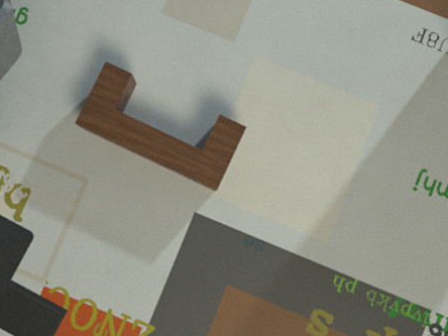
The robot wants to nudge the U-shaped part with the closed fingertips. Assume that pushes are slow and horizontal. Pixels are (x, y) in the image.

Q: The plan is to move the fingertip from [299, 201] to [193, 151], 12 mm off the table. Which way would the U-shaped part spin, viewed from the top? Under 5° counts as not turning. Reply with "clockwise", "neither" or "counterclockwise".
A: neither
